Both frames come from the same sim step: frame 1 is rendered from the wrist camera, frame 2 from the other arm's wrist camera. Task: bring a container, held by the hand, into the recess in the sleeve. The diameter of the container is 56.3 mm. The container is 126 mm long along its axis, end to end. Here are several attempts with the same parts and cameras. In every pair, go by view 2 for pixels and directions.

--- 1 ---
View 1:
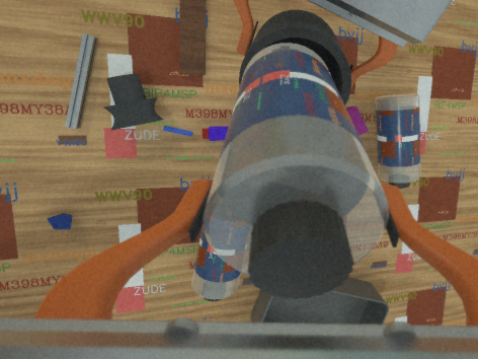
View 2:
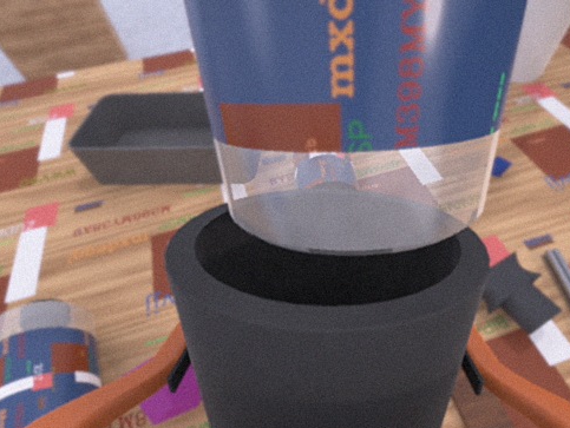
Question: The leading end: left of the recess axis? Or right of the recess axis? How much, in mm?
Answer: right, 5.8 mm
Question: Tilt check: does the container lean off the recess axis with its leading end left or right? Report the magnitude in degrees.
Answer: right, 3 deg
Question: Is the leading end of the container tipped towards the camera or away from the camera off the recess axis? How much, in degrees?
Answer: away, 1 deg
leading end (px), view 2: (353, 202)
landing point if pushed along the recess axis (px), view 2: (352, 231)
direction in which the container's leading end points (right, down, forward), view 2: [0.04, 0.85, 0.53]

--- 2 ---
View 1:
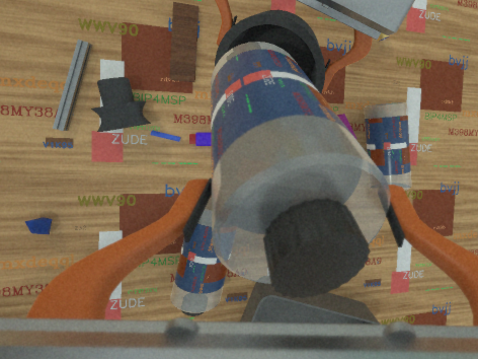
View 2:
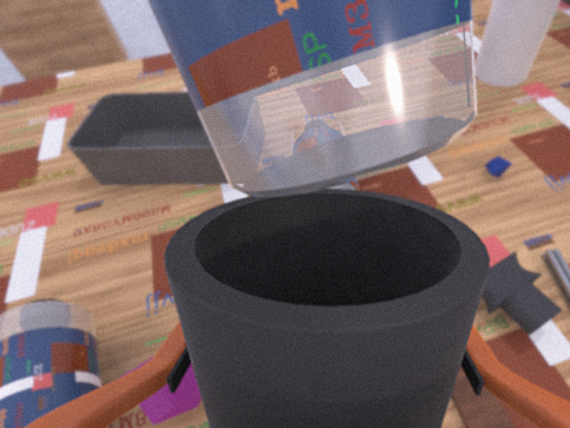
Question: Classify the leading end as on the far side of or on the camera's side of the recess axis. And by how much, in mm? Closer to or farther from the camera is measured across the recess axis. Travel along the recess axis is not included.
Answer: far side, 5.9 mm
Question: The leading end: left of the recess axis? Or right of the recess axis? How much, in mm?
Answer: right, 4.0 mm
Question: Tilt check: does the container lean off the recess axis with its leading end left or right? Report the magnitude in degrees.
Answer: right, 17 deg
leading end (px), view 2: (347, 152)
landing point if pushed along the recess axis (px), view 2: (344, 222)
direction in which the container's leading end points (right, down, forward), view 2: [0.27, 0.83, 0.49]

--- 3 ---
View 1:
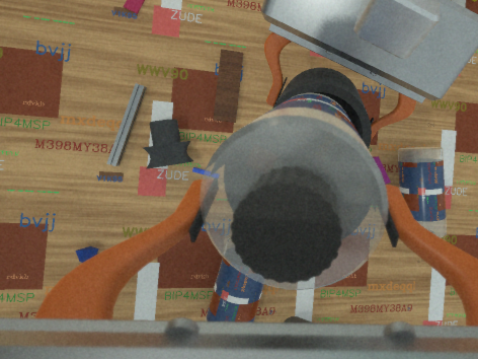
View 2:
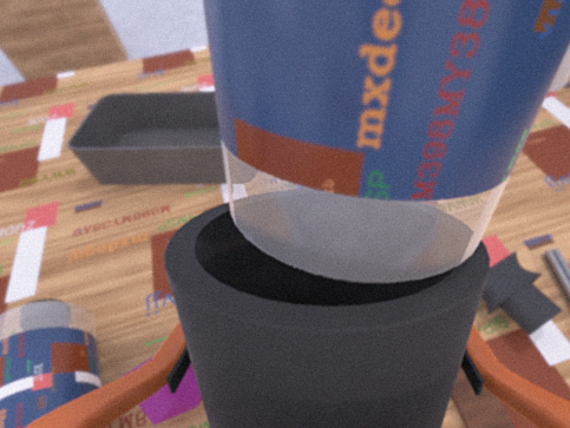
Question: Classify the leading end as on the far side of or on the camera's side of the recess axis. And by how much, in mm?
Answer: camera's side, 0.9 mm
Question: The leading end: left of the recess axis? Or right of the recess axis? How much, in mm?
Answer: right, 6.2 mm
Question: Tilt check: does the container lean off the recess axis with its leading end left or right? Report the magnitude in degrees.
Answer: left, 4 deg
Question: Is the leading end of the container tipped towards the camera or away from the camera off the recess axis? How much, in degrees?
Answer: away, 9 deg
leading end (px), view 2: (355, 208)
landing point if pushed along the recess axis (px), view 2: (353, 233)
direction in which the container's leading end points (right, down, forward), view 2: [-0.09, 0.76, 0.64]

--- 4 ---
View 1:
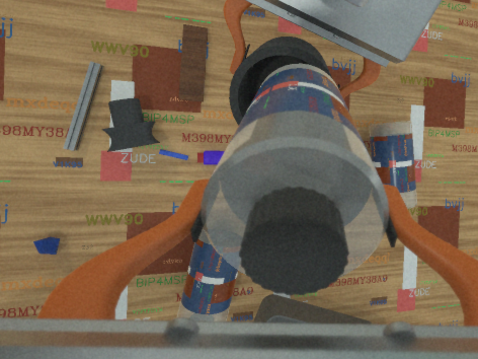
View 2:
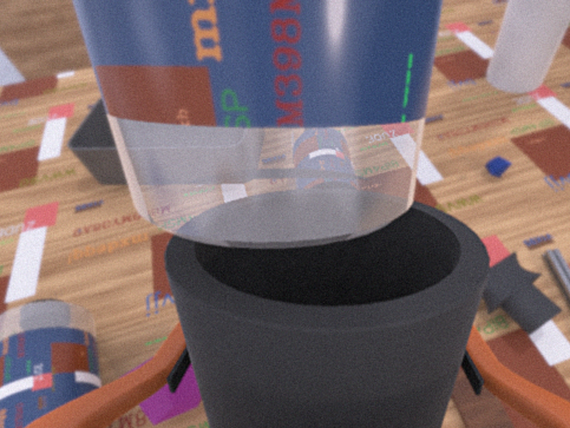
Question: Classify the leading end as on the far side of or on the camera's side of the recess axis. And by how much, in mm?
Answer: camera's side, 3.7 mm
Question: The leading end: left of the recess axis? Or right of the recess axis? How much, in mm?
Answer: left, 10.7 mm
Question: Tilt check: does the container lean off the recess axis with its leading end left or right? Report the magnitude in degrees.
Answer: 0 deg
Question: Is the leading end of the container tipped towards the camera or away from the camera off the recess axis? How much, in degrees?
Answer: 0 deg
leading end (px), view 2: (282, 195)
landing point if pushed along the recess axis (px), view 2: (284, 237)
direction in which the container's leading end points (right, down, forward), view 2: [-0.02, 0.86, 0.51]
